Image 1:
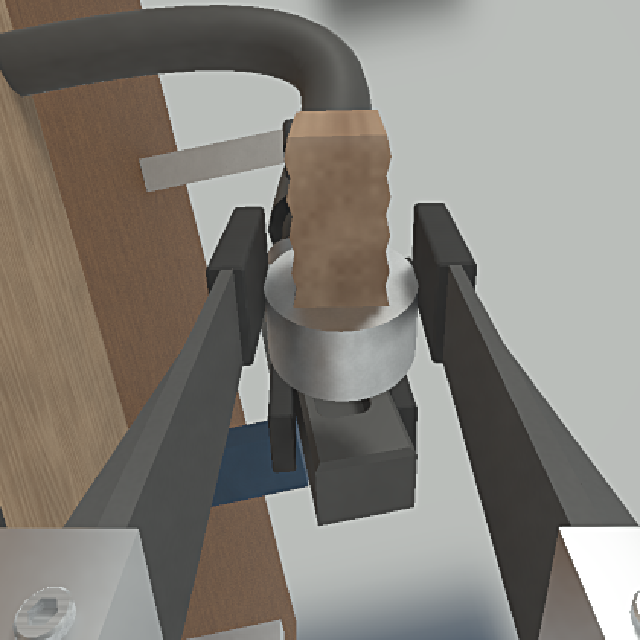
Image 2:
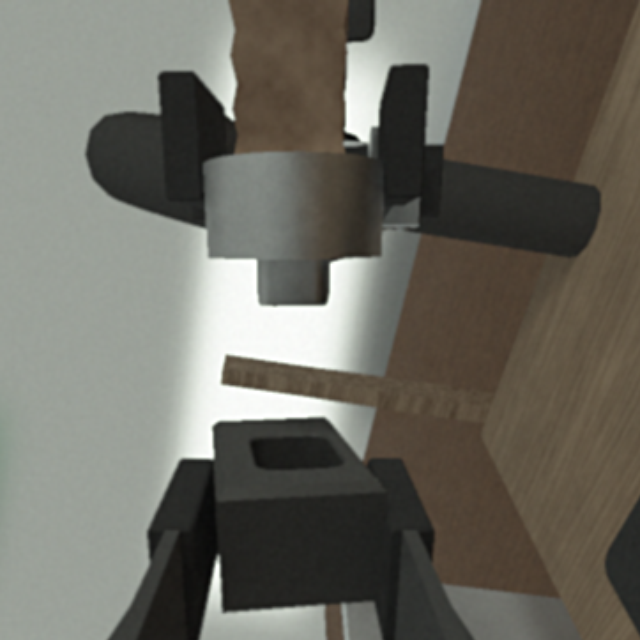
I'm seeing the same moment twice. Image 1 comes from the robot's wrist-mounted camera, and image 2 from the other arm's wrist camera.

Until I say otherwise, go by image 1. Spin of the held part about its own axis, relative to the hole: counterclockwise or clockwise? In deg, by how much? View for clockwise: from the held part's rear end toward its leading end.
clockwise, 12°

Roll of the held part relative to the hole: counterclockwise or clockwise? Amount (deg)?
clockwise, 12°

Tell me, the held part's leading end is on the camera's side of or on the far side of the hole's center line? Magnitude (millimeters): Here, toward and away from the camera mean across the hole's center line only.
camera's side, 24.0 mm

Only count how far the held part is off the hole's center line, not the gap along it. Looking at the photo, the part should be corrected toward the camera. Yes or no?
No
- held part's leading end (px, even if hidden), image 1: [342, 369]
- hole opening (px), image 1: [338, 388]
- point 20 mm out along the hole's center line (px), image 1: [337, 337]
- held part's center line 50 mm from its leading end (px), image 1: [338, 189]
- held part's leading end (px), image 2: [295, 302]
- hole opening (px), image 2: [294, 450]
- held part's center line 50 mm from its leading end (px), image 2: [293, 39]
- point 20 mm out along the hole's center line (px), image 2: [293, 349]
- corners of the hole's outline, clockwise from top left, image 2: [248, 436], [324, 433], [348, 466], [257, 471]
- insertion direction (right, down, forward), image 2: [0.01, 0.95, 0.31]
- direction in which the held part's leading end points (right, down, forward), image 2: [0.01, 0.94, 0.33]
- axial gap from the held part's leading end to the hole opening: 27.1 mm
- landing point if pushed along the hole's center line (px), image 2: [296, 421]
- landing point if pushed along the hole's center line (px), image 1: [343, 446]

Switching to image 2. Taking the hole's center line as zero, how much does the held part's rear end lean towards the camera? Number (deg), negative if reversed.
1
